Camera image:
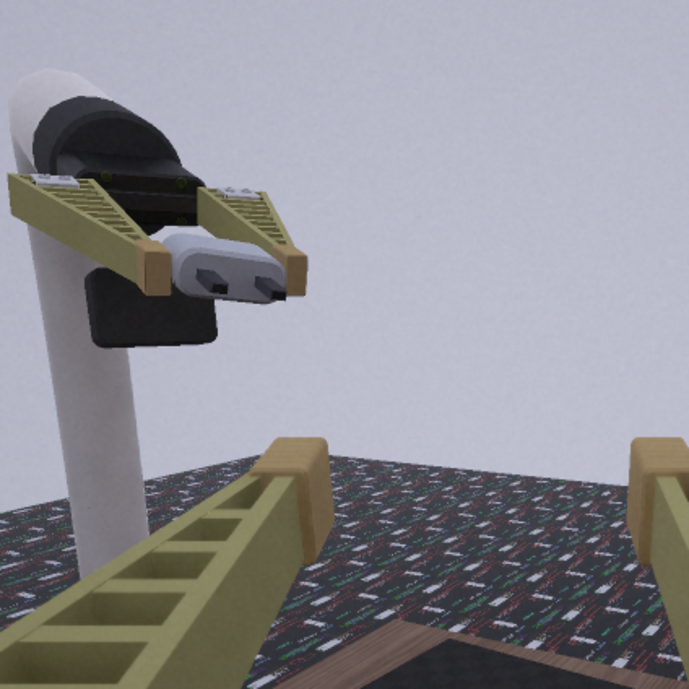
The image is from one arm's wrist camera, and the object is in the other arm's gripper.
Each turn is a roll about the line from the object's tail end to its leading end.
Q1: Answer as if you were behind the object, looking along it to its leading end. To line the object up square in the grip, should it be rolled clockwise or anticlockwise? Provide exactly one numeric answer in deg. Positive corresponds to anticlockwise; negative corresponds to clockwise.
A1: -7
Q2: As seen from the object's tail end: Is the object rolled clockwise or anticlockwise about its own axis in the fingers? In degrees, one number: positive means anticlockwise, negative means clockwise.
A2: 7
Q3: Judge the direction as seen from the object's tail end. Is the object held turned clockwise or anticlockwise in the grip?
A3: Anticlockwise
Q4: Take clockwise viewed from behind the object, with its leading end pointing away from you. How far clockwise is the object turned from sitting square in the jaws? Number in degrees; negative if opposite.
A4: -7
